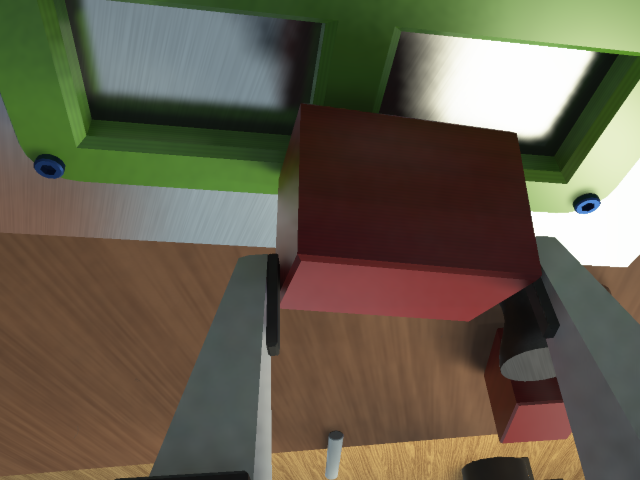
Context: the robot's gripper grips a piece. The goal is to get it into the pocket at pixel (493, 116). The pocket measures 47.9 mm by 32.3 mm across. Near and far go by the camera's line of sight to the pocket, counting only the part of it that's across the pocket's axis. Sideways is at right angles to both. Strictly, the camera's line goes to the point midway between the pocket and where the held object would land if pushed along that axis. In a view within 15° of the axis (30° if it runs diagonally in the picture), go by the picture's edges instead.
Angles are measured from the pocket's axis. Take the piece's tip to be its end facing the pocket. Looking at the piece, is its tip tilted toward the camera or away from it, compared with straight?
toward
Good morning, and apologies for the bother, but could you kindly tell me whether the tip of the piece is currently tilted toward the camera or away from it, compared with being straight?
Toward
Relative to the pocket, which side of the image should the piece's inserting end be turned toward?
Left
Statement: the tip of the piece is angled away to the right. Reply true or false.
true
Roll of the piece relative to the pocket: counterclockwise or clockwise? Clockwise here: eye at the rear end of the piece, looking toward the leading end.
Clockwise
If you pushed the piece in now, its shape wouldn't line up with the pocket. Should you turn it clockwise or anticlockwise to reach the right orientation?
Turn it anticlockwise.
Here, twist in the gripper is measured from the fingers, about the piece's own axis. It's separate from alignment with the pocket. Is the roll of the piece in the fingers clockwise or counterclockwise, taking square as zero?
Clockwise
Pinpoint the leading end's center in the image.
[389, 154]
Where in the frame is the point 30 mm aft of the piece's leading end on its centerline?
[396, 285]
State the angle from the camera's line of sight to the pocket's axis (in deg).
43°
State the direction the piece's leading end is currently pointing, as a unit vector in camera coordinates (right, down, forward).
[0.01, -0.90, 0.43]
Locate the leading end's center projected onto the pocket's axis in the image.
[497, 127]
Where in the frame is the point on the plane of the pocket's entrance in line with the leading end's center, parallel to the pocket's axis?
[387, 143]
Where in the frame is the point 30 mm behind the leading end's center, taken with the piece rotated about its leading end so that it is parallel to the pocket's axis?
[407, 267]
